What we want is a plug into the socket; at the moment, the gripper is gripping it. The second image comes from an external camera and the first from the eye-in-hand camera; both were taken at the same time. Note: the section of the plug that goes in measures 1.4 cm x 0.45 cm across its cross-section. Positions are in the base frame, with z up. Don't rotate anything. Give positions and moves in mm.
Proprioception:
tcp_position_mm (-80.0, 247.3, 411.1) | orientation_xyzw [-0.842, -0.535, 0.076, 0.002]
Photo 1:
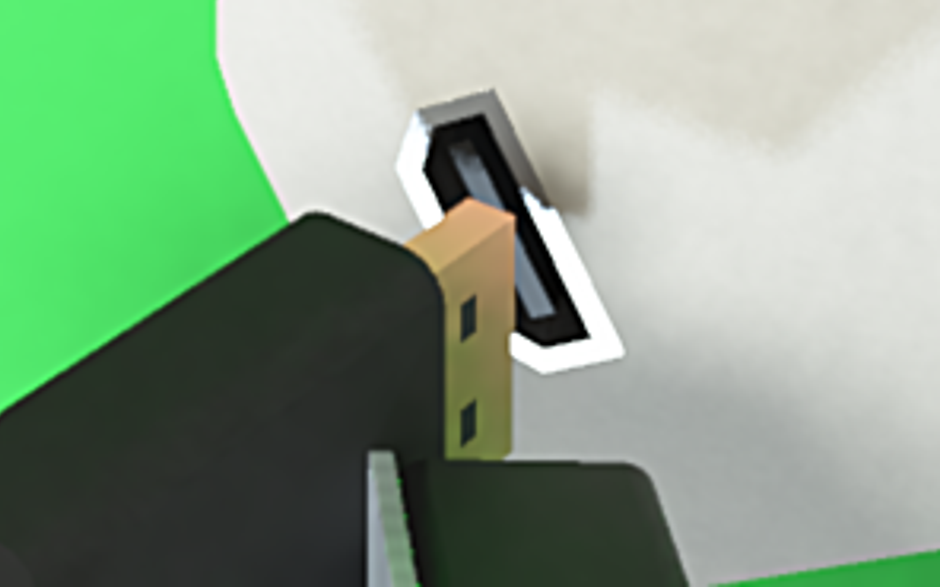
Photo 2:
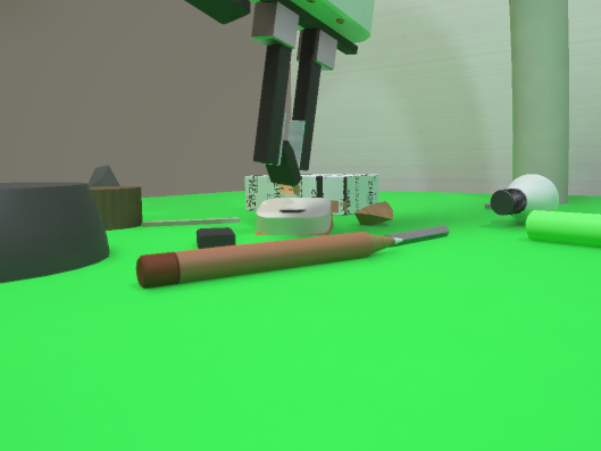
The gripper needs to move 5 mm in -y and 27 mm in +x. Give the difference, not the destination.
(27.0, -5.0, 0.0)
